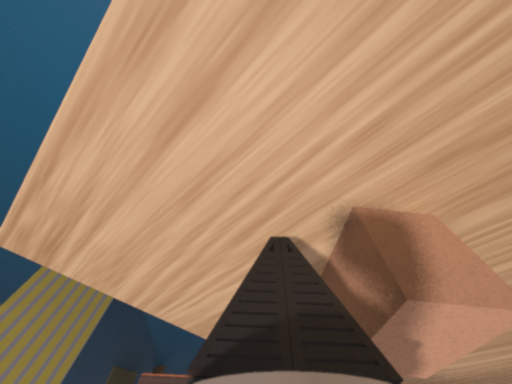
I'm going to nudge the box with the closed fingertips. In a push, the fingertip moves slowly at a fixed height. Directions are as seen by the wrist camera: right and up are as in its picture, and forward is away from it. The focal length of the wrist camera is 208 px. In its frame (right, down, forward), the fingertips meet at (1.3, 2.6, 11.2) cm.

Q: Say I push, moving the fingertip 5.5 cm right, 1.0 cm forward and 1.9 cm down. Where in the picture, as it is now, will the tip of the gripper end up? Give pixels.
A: (370, 268)

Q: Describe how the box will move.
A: It slides along with almost no turn.
